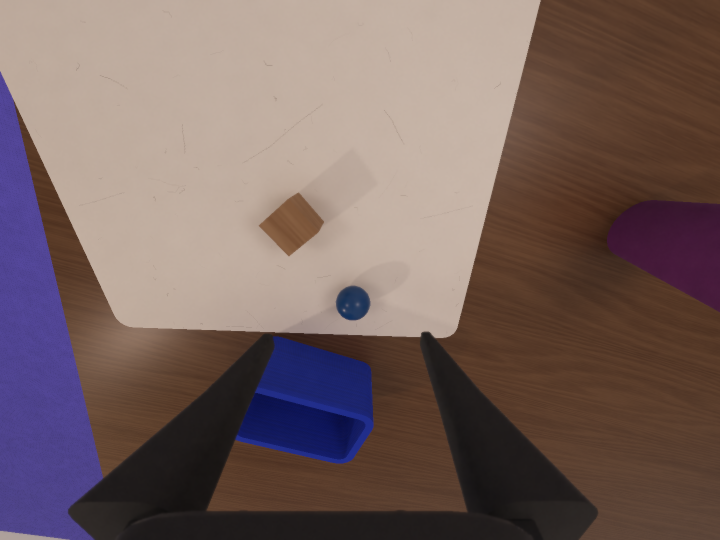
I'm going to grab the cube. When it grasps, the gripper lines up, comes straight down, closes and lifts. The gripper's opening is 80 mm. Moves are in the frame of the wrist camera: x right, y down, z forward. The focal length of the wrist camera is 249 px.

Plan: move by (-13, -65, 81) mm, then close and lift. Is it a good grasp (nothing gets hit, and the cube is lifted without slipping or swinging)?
No.

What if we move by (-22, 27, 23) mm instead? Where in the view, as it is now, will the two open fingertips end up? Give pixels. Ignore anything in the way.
(251, 372) and (376, 371)

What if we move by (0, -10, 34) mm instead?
(290, 311) and (408, 309)

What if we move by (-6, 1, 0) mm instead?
(262, 342) and (409, 340)

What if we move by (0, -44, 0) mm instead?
(273, 260) and (420, 258)
